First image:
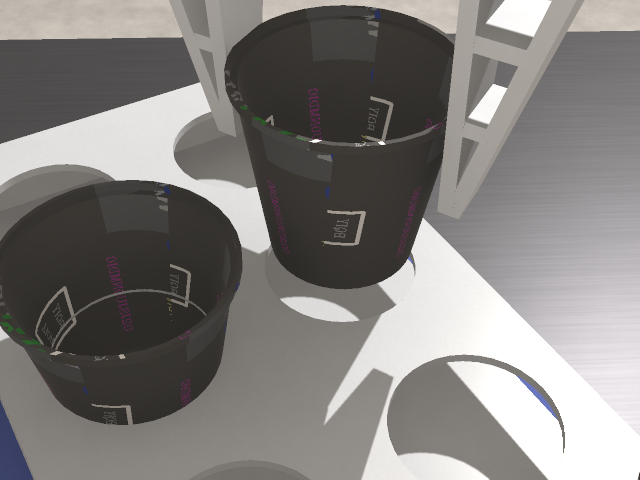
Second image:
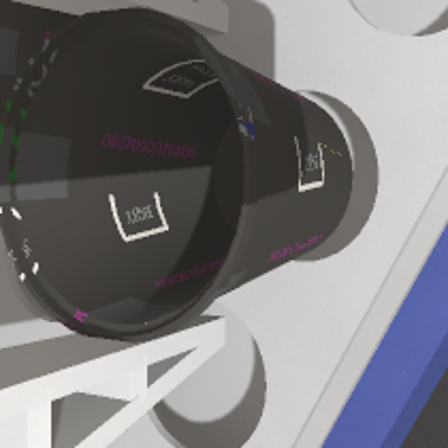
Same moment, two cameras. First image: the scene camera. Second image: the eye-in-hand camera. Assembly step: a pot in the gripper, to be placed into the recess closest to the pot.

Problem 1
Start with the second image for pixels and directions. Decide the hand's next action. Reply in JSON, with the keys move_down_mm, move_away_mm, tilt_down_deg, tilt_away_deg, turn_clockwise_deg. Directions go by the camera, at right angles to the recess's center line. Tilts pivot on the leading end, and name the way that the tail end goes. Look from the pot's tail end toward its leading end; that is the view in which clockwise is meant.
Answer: {"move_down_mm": 0.0, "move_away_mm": 0.2, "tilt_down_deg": 0, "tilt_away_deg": 0, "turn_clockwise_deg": 0}
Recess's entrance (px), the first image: x=339, y=264
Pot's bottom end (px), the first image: x=341, y=237
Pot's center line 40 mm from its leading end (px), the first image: x=348, y=98
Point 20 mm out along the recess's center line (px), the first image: x=342, y=203
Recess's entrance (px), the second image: x=300, y=175
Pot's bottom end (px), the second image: x=279, y=175
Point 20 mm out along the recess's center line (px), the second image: x=247, y=175
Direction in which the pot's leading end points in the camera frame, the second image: [0.44, 0.01, 0.90]
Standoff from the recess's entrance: 9.1 mm
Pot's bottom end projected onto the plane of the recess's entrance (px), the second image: x=301, y=175
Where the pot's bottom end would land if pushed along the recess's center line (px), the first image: x=340, y=263
